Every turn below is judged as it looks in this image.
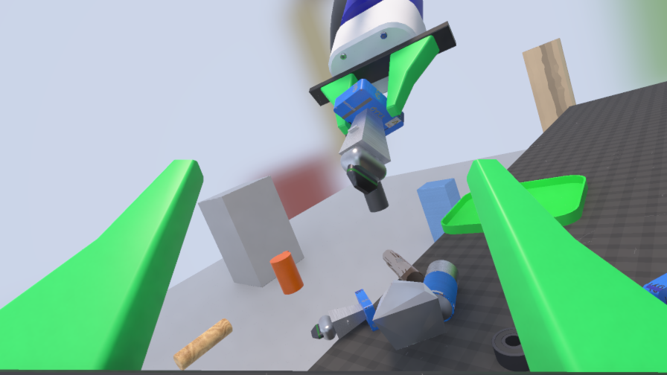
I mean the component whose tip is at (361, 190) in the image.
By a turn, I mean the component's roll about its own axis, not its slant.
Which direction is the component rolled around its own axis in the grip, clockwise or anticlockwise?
anticlockwise
